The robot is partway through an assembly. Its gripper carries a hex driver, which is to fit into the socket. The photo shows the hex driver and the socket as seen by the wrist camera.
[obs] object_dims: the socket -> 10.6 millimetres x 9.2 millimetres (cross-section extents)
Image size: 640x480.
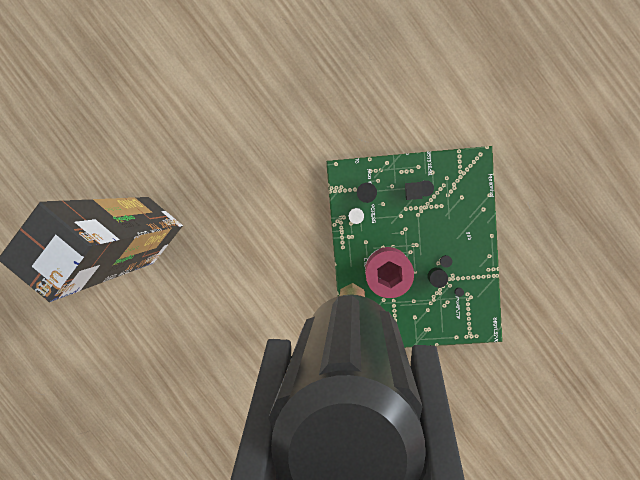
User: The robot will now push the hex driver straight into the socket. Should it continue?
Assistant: Not yet. Twist the hex driver 6 deg counterclockwise, as seen from its back end. Move the hex driver 14 mm right and 7 mm up in the image. Then slide it straight in.

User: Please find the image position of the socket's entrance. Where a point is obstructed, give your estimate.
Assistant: [389, 274]

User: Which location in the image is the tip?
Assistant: [352, 295]

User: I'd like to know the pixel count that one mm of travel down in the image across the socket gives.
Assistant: 2.6

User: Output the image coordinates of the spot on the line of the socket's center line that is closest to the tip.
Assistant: [391, 278]

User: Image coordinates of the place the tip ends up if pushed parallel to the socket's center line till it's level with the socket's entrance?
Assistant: [352, 291]

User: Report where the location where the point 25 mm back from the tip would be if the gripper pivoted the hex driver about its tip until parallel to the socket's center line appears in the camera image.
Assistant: [351, 312]

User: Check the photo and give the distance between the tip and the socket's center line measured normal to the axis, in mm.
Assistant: 16
